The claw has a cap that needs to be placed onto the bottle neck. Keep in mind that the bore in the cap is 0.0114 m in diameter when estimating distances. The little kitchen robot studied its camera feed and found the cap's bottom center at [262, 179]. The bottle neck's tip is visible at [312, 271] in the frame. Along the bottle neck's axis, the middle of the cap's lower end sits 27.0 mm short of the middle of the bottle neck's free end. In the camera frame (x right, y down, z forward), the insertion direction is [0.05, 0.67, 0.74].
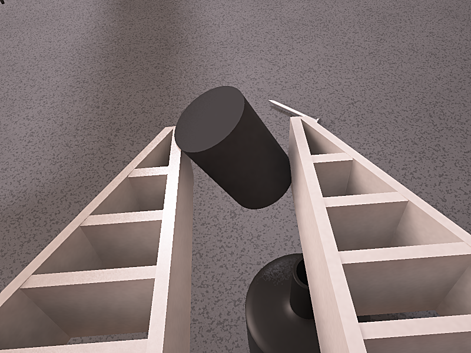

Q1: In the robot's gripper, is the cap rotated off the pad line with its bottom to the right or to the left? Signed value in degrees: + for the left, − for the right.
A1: -26
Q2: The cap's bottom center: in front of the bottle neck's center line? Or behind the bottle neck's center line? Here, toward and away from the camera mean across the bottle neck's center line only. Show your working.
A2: Bottom at [262, 179], bottle neck at [312, 271]
Gap along the axis ≈ 27.0 mm
Pushed straight on, it lands at [263, 241]
Its miss has a component of 25.0 px away from the viewer
Scale that way ≈ 3.13 px/mm
Offset = 25.0 / 3.13 = 8.0 mm
Answer: behind
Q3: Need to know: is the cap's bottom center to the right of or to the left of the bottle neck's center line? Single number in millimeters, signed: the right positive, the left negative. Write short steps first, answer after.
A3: Bottom at [262, 179], bottle neck at [312, 271]
Gap along the axis ≈ 27.0 mm
Pushed straight on, it lands at [263, 241]
Its miss has a component of 51.5 px to the left
Scale that way ≈ 3.61 px/mm
Offset = 51.5 / 3.61 = 14.3 mm
Answer: -14.3
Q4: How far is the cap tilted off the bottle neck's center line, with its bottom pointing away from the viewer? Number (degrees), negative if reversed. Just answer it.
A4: 10
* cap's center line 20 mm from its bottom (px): [217, 129]
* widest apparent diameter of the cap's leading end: 68 px
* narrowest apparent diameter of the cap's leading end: 50 px
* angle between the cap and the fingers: 86°
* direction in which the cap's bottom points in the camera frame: [0.49, 0.51, 0.70]
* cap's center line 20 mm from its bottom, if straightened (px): [261, 112]
